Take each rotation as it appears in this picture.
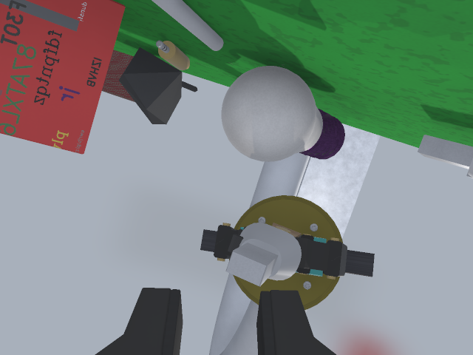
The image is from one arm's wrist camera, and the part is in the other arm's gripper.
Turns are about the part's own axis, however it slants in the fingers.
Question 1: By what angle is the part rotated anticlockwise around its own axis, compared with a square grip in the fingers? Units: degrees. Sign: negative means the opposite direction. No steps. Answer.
-14
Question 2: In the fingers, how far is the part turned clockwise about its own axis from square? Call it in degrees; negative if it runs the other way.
14
